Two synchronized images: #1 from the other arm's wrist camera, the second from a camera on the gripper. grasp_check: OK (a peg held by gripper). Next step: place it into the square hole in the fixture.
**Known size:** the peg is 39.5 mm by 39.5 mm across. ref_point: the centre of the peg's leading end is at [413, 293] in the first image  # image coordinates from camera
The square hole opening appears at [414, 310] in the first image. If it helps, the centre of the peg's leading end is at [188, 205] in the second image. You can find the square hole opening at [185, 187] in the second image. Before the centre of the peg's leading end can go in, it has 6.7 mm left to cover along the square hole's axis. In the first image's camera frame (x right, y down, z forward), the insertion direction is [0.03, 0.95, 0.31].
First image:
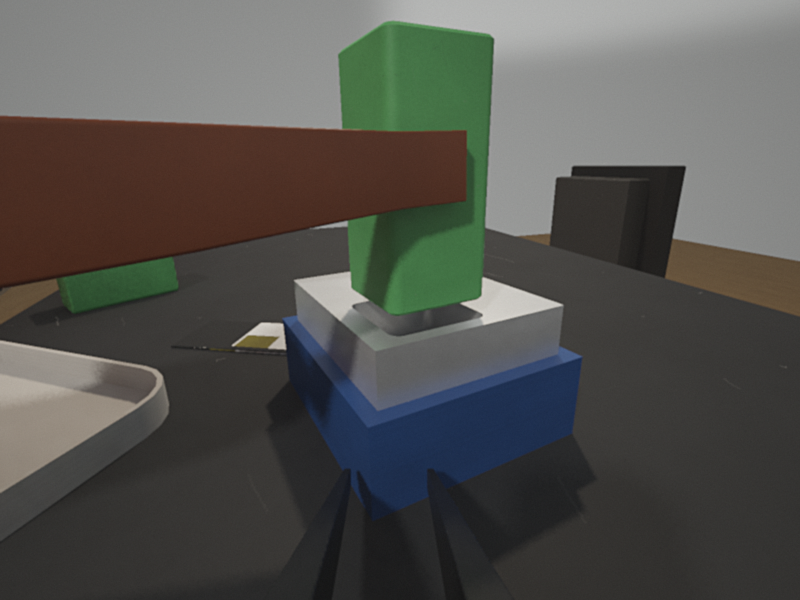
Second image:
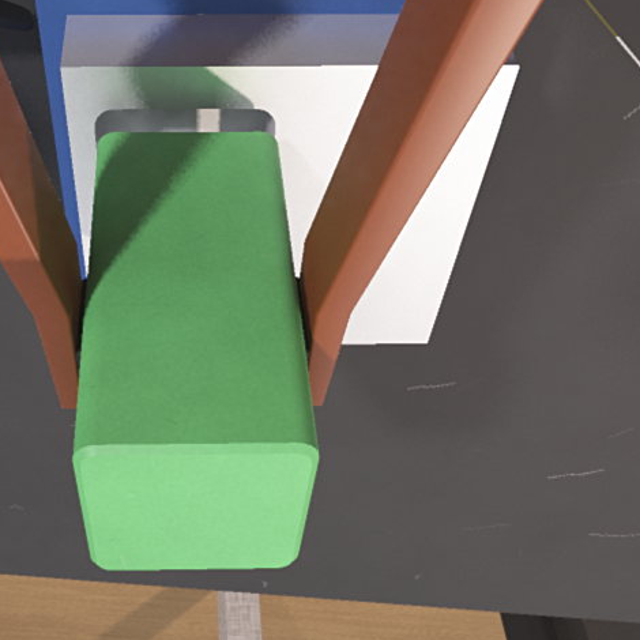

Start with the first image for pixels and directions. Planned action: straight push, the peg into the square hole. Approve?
Yes. It's lined up and straight, so guide it straight in.
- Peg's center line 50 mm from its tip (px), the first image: [413, 159]
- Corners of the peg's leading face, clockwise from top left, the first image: [352, 289], [428, 276], [481, 298], [394, 317]
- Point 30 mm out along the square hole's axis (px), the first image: [414, 234]
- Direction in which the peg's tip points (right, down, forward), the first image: [0.02, 0.95, 0.32]
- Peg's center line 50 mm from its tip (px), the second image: [191, 364]
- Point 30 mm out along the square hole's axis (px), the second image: [187, 273]
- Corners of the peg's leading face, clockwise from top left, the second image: [101, 133], [273, 133], [261, 266], [114, 267]
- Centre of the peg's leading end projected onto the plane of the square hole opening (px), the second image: [187, 187]
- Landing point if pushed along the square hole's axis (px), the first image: [413, 309]
